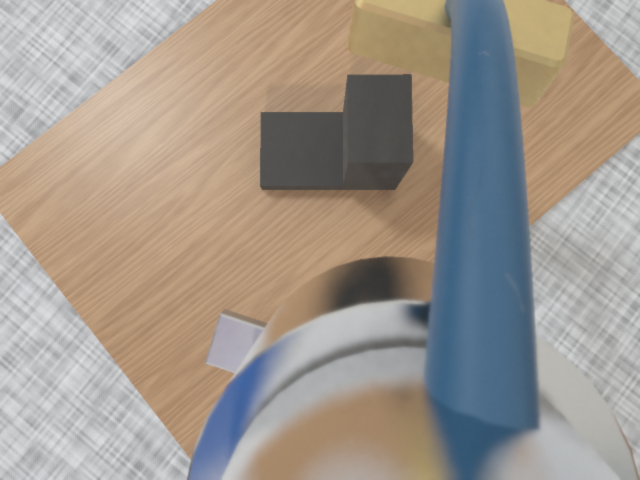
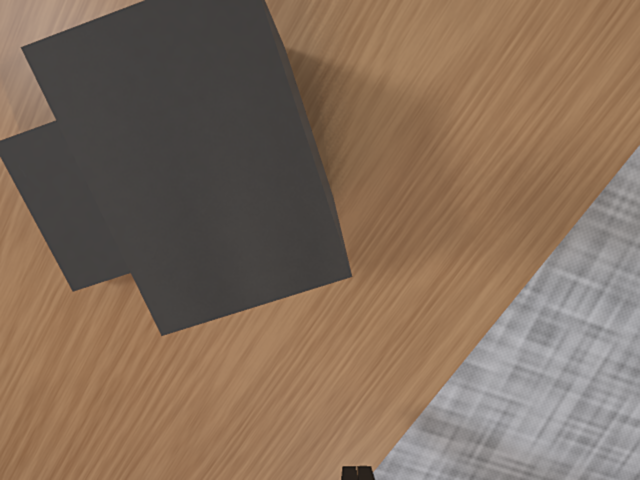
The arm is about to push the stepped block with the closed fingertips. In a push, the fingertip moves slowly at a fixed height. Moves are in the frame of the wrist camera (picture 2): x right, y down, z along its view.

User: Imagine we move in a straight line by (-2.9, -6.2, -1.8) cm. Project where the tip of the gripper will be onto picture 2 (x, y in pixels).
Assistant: (224, 216)

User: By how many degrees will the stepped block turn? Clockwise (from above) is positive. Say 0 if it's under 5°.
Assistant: 0

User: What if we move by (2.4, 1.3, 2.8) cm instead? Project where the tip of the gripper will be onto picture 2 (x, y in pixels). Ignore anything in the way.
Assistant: (424, 462)
